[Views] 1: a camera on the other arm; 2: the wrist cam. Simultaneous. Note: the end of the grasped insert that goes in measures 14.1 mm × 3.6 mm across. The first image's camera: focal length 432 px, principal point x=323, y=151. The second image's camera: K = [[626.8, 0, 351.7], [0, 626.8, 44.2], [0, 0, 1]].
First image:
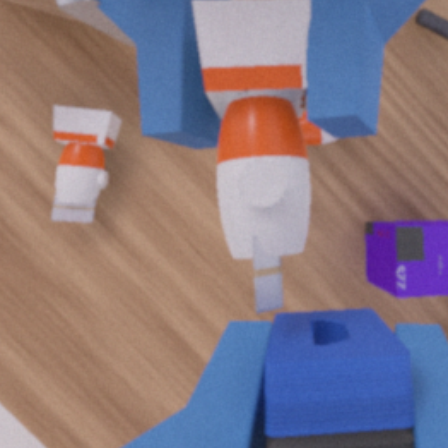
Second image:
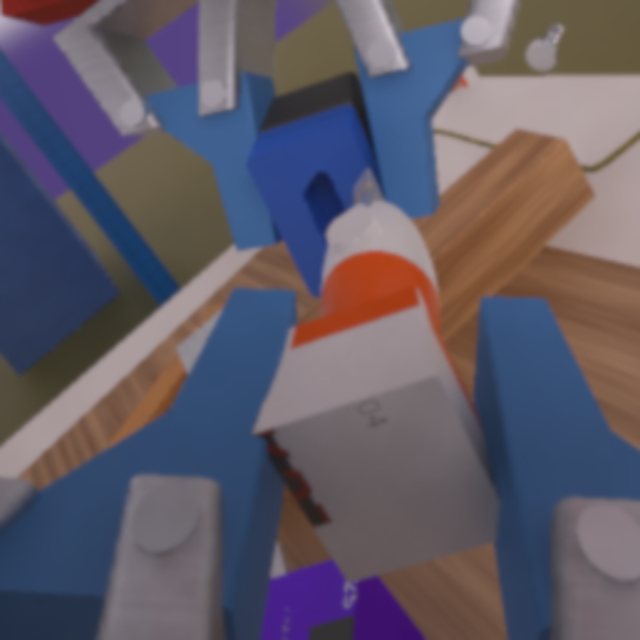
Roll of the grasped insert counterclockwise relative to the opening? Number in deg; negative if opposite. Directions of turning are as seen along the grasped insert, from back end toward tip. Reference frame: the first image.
2
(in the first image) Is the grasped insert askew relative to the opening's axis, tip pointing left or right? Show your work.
Tip at x=270, y=302
30 mm back along its center line: x=259, y=101
If it were straight, that would be at x=267, y=101
The difference has a component of 7.4 px left
At about 6.45 px/mm, that's 7.4 / 6.45 = 1.1 mm
Its back end leans asin(1.1 / 30) = 2° that way, so its tip points right
=> Right
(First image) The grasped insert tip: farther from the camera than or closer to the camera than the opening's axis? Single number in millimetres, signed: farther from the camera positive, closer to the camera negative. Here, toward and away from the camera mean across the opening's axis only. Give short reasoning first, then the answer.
The first image: tip at x=270, y=302, opening at x=330, y=329
The second image: tip at x=376, y=208, opening at x=329, y=216
Let g be the gap along the axis, d the offset away from the first image's camera, and s the offset to the right in the first image
s ≈ -8.6 mm
In the first image it looks 3.9 mm out along the axis: 0.97 g + 0.23 d + 0.01 s = 3.9
In the second image it looks -2.1 mm out along the axis: 0.58 g + 0.72 d + 0.38 s = -2.1
Solving: g = 4.6 mm, d = -2.1 mm
=> -2.1
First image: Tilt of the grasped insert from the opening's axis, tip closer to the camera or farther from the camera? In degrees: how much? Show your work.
If it were straight, the grasped insert would be seen about 80° from end-on
It's seen about 80° from end-on
Its back end leans 80 - 80 = 0°
=> 0 degrees
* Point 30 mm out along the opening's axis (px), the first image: x=322, y=131
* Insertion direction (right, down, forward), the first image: [0.04, 0.99, -0.16]
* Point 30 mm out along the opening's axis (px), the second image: x=309, y=374
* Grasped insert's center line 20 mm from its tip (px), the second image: x=380, y=304
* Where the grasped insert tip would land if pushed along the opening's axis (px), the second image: x=376, y=191
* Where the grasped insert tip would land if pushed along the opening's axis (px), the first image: x=271, y=336
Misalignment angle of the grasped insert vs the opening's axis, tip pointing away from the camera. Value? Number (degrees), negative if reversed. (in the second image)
1
